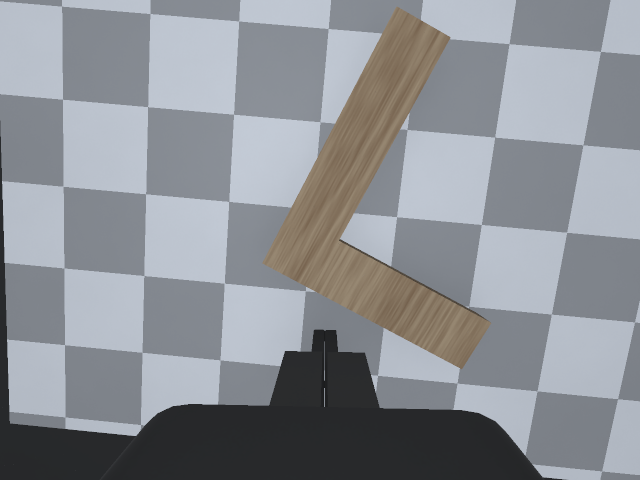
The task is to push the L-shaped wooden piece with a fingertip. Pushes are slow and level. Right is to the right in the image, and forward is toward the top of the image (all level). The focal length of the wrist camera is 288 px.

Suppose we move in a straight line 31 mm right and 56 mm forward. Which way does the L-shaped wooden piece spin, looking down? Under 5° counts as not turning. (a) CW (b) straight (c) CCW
c

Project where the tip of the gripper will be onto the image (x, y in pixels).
[384, 244]

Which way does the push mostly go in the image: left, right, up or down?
up

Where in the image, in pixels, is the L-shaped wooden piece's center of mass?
[370, 216]

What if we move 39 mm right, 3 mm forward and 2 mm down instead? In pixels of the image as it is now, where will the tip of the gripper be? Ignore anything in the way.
[396, 339]

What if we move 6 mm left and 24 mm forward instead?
[313, 302]
